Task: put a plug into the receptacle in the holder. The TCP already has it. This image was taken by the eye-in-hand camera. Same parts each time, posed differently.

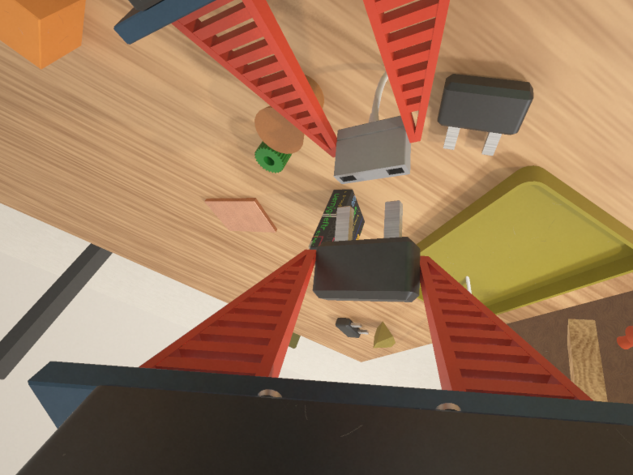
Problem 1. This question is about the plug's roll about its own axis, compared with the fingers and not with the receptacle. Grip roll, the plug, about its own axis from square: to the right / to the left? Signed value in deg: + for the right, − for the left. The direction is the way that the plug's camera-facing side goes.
-23

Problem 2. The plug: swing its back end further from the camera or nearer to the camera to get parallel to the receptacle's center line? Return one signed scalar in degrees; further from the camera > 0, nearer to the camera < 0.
0
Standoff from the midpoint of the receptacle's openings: 13.9 mm

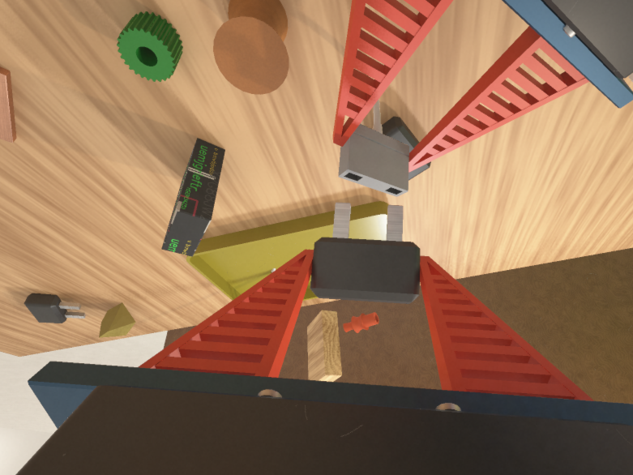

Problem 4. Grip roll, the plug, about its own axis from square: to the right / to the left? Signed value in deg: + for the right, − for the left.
0

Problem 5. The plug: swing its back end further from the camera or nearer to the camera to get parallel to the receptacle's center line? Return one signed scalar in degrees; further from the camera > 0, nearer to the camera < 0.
0
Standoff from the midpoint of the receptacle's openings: 11.7 mm

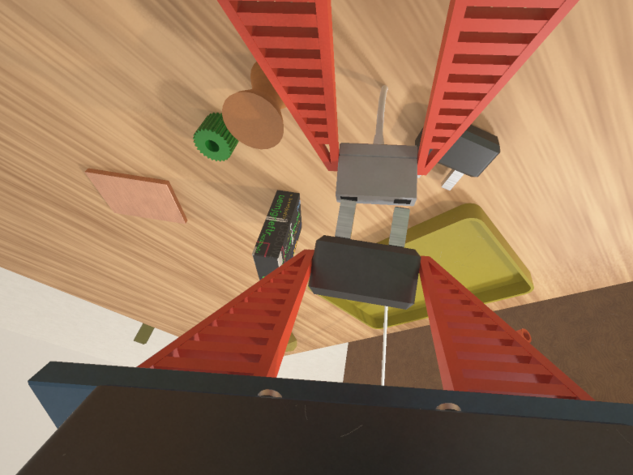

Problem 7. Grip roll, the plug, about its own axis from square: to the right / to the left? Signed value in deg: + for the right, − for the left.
0

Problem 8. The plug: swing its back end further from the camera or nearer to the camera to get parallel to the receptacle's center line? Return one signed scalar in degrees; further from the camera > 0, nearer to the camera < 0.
-9
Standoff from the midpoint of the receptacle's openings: 1.8 mm

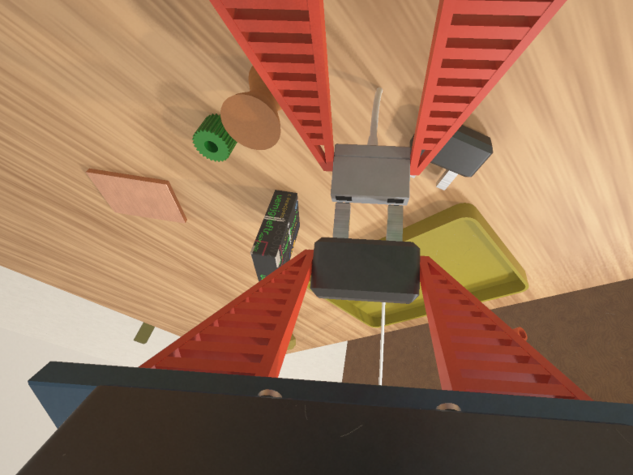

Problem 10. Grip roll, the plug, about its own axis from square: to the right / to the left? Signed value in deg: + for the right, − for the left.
0

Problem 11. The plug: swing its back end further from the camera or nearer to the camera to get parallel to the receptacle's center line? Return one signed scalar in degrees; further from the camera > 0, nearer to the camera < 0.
0
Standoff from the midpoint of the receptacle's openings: 2.4 mm

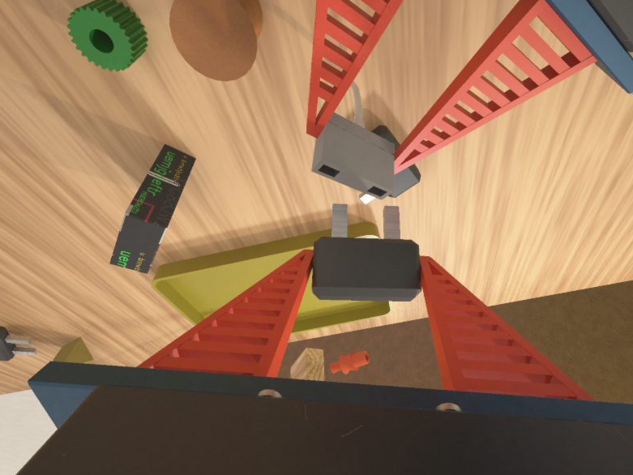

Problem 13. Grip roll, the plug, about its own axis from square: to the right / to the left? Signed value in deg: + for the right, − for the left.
5

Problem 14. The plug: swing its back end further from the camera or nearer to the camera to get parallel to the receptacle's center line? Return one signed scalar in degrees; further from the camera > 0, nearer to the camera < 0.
-2
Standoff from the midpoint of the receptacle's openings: 1.0 mm

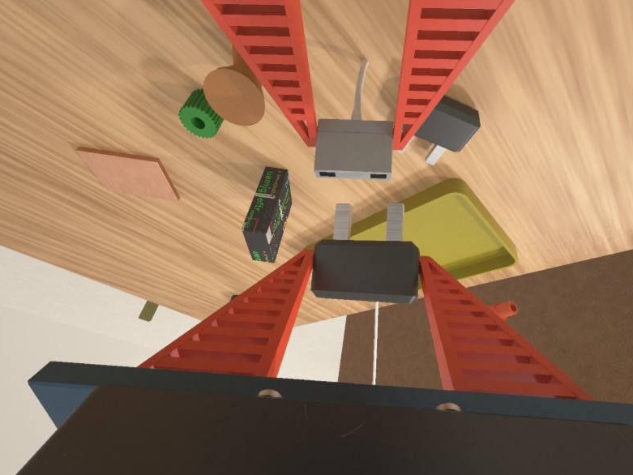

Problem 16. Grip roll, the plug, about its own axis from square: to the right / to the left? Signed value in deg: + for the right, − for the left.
-12

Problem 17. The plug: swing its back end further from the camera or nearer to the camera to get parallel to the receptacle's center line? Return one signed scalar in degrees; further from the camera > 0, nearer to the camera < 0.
0
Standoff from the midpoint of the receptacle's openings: 13.1 mm

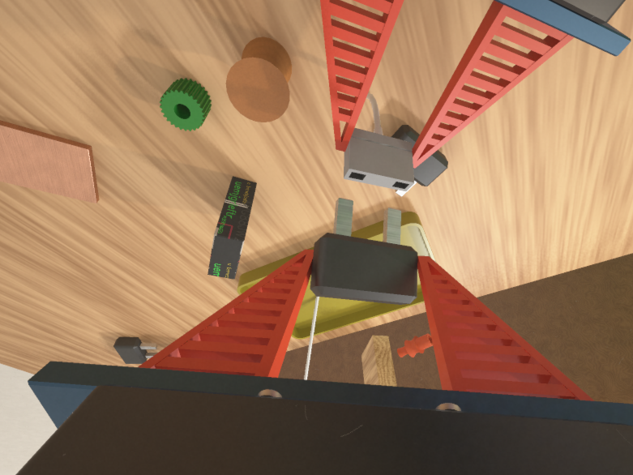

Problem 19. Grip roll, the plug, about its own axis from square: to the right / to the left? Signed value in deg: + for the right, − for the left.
22

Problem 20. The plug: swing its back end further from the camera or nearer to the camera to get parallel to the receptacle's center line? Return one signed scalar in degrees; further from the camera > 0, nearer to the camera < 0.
-6
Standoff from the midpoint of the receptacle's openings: 17.2 mm

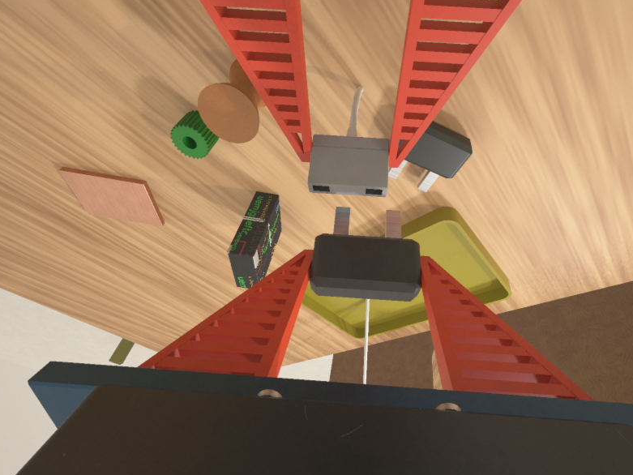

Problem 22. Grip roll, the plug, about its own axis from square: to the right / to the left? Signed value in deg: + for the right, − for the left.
2

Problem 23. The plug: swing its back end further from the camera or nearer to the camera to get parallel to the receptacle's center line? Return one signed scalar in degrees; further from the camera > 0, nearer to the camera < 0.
13
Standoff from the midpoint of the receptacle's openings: 4.1 mm
